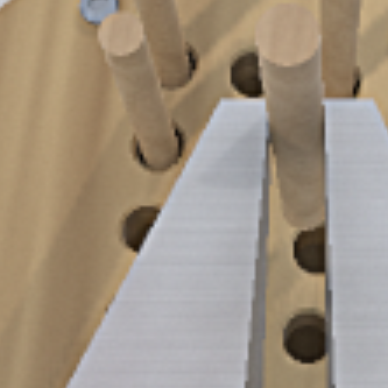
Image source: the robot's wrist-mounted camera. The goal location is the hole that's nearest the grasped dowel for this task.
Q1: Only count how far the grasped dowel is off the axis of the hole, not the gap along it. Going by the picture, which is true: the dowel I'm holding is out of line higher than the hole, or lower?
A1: lower
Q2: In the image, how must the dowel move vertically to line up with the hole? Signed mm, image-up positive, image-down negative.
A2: +2.4 mm
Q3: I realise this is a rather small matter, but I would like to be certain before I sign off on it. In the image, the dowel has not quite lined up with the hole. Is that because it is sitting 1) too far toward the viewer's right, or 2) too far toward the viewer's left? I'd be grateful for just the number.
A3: 2
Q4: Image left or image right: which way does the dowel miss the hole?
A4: Image left
